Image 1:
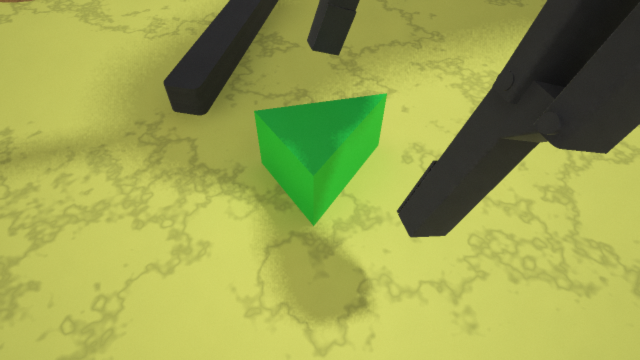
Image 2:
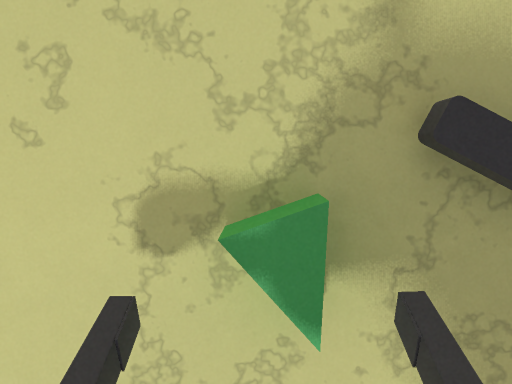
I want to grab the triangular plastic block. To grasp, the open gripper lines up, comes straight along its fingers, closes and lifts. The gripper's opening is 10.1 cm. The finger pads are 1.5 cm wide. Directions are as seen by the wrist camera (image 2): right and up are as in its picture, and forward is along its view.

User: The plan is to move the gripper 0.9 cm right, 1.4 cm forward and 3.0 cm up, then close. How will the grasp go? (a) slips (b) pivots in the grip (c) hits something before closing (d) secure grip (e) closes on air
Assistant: d

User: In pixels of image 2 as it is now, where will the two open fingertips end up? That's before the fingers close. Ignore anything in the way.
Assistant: [169, 230] and [406, 226]

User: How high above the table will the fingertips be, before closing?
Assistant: 2.5 cm

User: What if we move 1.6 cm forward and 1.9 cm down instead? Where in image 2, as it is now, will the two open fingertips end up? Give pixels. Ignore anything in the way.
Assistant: [148, 345] and [383, 341]
